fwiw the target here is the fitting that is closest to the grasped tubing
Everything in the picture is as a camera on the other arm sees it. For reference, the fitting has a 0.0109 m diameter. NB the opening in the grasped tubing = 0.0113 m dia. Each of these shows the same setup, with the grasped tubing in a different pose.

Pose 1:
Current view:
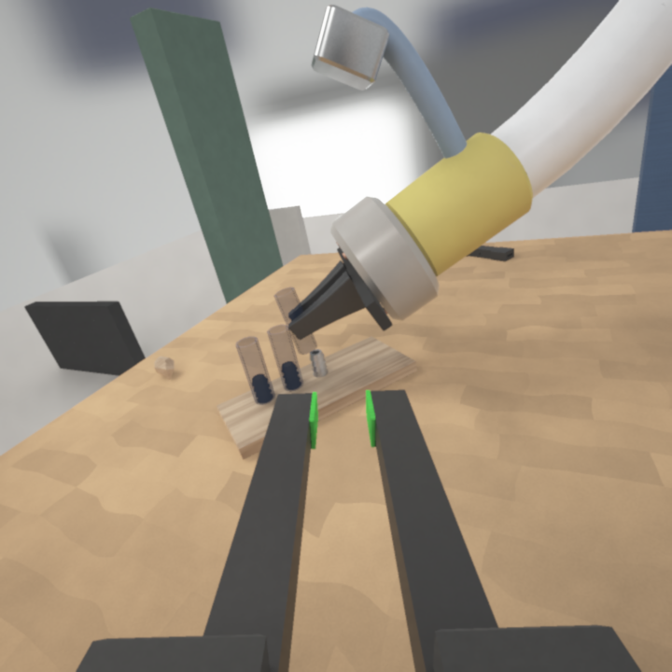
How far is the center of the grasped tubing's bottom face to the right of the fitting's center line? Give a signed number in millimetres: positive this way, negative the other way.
-4.5
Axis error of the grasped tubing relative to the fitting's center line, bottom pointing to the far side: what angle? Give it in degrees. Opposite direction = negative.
-1
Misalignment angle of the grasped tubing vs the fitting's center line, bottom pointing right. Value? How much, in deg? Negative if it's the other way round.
8

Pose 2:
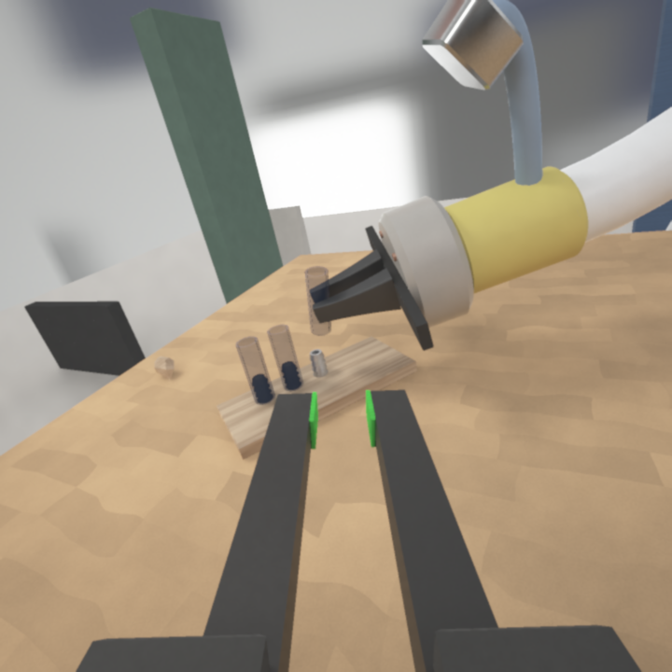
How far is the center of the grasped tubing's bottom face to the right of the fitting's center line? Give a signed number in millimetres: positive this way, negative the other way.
7.1
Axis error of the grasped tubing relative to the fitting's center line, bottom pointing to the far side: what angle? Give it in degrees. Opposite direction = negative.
11
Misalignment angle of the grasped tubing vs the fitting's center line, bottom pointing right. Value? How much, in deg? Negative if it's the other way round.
-7

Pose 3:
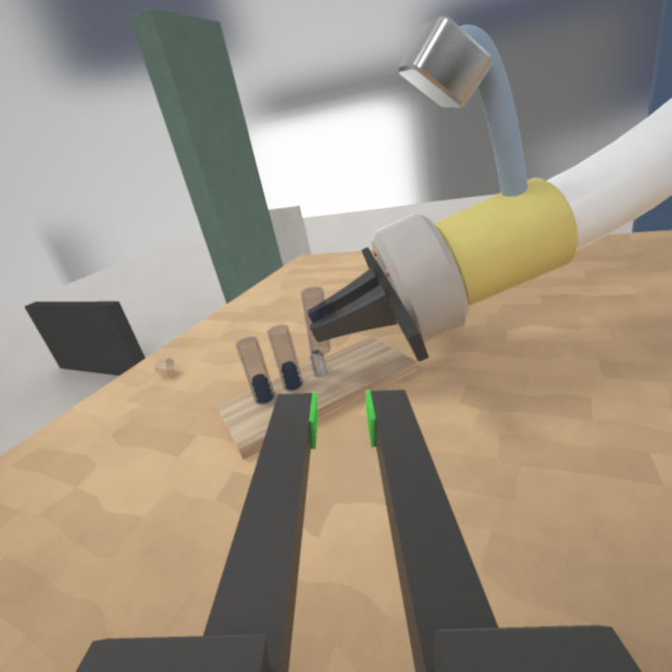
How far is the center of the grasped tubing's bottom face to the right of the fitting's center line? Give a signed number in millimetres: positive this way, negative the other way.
3.7
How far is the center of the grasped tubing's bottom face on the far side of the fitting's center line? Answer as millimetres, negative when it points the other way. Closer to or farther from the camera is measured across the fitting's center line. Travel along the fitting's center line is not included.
-4.6
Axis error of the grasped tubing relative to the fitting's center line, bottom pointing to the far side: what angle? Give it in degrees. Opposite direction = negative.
6
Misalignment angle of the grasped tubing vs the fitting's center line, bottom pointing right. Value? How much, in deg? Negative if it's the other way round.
-4

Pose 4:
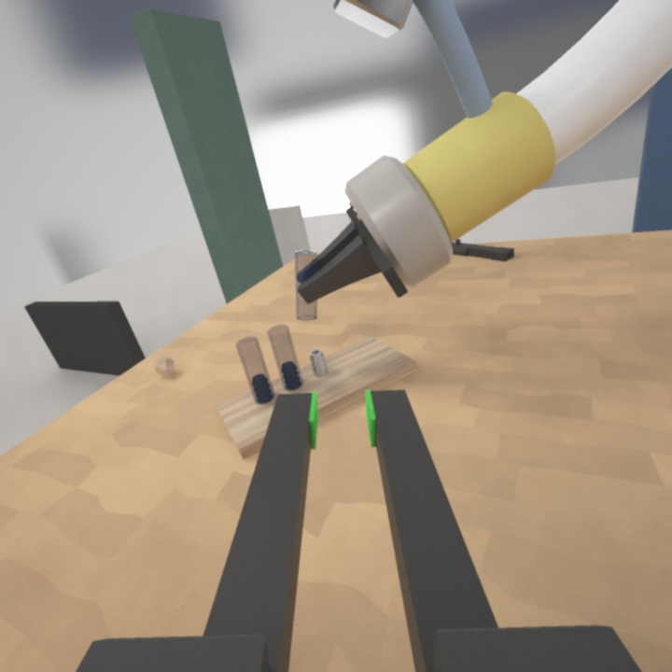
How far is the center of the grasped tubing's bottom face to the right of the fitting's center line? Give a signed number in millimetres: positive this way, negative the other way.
-0.2
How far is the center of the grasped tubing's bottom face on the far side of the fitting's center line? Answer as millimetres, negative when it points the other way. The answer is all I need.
2.8
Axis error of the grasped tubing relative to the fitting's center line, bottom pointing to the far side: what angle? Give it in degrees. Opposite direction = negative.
-9
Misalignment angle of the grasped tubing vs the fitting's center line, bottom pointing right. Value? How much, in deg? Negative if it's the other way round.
-12

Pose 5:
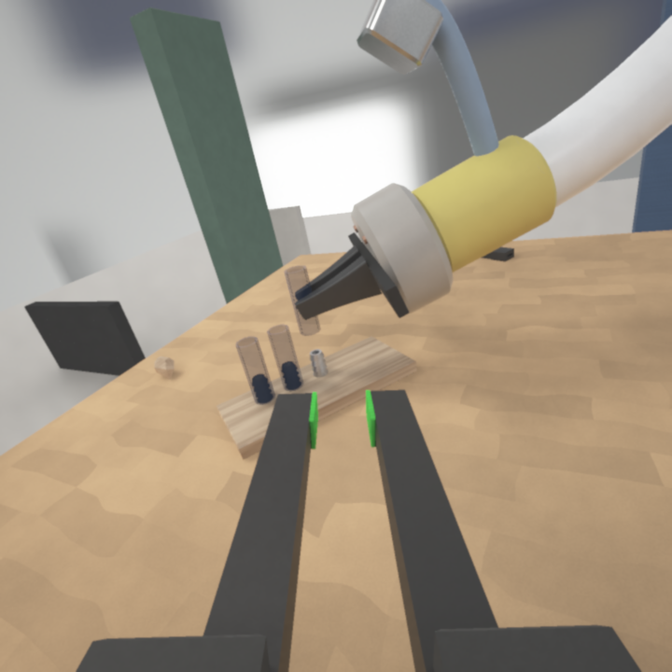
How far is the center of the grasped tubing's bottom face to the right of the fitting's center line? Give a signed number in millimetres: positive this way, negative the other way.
0.0
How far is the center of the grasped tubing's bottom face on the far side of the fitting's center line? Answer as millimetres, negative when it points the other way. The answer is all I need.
0.0
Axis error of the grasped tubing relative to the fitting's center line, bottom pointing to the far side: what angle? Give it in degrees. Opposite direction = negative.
0
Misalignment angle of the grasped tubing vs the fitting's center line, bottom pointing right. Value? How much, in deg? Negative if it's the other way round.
0
